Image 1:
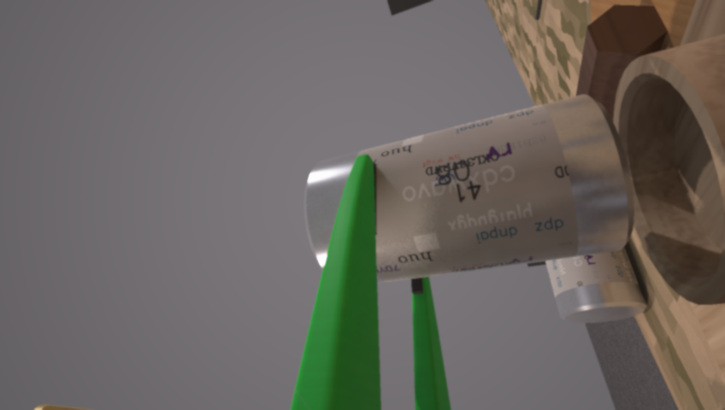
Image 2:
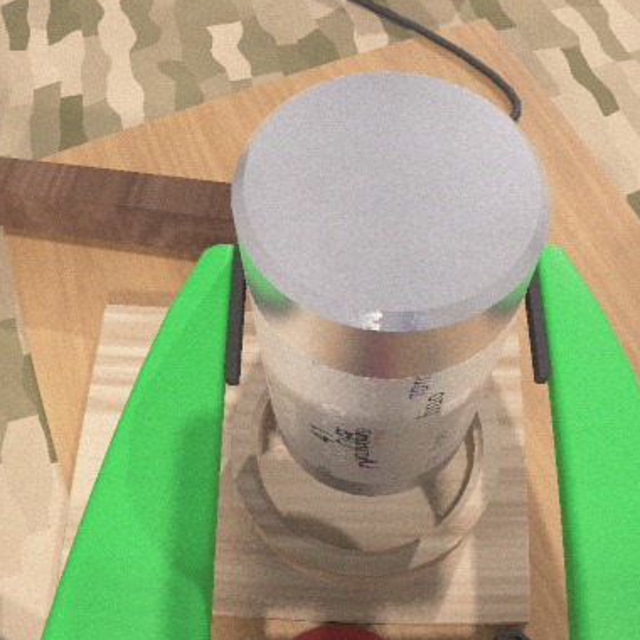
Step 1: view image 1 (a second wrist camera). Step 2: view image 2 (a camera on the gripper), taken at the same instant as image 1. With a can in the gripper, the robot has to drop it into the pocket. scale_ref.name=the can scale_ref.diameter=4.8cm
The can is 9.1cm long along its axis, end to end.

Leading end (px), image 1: (604,171)
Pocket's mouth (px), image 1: (658,179)
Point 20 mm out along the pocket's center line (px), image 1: (581,193)
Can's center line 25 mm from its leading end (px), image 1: (517,188)
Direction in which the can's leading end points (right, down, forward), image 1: [0.93, -0.20, -0.32]
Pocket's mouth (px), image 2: (366,441)
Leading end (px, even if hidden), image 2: (372,404)
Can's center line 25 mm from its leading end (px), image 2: (376,363)
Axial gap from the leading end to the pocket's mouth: 1.24 cm
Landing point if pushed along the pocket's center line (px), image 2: (370,421)
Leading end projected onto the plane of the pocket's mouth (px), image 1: (651,161)
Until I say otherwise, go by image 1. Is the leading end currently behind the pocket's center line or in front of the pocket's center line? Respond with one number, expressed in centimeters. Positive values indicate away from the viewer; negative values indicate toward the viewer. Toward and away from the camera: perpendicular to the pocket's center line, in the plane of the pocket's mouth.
0.18
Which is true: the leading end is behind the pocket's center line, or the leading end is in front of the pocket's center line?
Behind
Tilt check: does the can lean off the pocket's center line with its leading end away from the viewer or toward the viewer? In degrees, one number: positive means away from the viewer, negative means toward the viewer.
0
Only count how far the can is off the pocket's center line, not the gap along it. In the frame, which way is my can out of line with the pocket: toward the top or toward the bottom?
top
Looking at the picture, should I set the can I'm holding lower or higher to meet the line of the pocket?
lower
